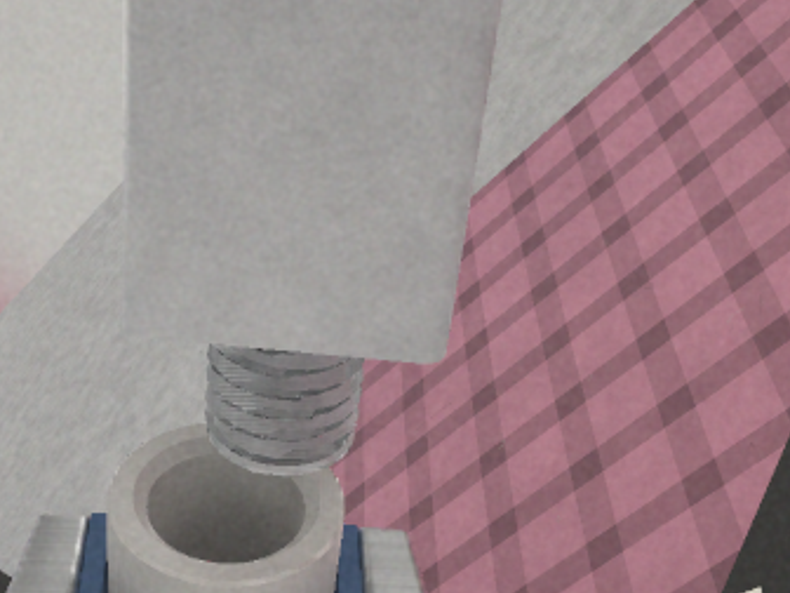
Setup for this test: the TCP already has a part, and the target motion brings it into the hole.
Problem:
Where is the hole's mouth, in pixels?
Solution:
(226, 495)
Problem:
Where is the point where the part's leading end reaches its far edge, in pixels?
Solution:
(282, 391)
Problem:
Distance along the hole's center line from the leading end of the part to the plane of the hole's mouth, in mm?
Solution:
4 mm
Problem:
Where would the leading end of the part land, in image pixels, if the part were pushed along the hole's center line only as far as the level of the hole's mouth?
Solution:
(277, 462)
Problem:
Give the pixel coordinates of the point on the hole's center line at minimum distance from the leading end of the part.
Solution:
(228, 464)
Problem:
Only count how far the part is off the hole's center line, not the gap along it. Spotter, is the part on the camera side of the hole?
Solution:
No
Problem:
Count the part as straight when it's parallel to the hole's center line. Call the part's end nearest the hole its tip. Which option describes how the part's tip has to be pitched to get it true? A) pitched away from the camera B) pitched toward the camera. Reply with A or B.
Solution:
A
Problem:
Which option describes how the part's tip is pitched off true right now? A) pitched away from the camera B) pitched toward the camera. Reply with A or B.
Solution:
B
